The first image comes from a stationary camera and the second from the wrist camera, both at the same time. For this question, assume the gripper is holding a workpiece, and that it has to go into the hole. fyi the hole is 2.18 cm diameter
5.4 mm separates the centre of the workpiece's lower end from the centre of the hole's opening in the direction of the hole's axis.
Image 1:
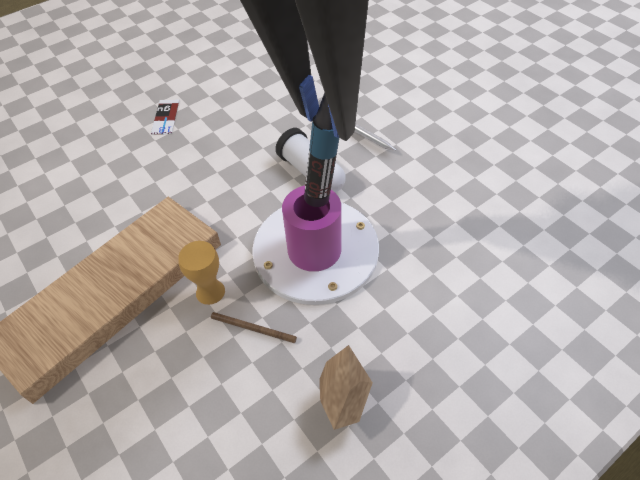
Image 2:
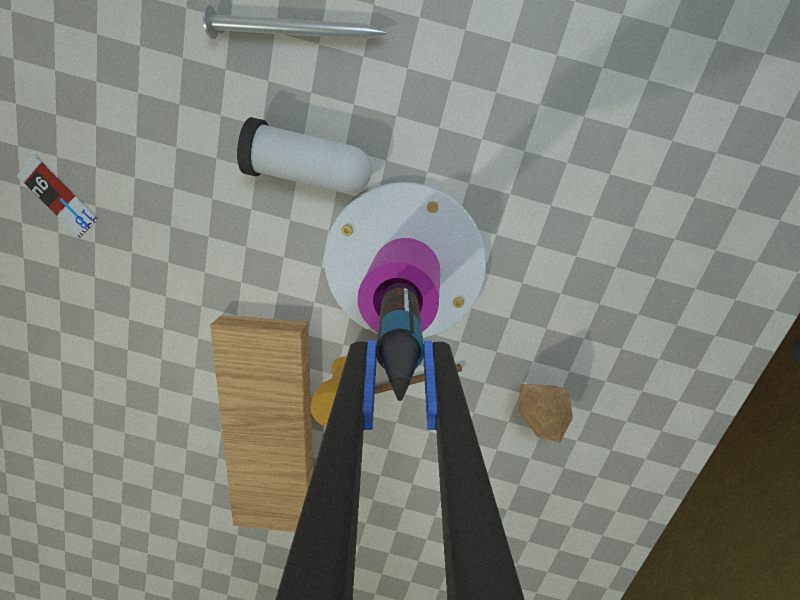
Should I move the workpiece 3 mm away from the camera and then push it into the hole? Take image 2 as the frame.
Not yet. Tilt the workpiece's back end 4° left and 6° away from the camera, pivoting on its leading end. Then make that move, and slide it straight in.
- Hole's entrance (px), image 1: (311, 206)
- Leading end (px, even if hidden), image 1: (316, 198)
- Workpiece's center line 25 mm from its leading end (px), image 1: (320, 167)
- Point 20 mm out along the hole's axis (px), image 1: (310, 183)
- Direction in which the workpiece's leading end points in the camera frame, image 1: [-0.10, 0.61, 0.79]
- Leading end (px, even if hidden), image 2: (400, 299)
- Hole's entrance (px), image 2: (397, 301)
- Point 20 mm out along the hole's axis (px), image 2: (392, 320)
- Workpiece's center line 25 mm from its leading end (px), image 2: (400, 318)
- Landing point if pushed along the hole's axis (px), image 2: (401, 295)
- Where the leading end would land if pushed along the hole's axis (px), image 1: (316, 204)
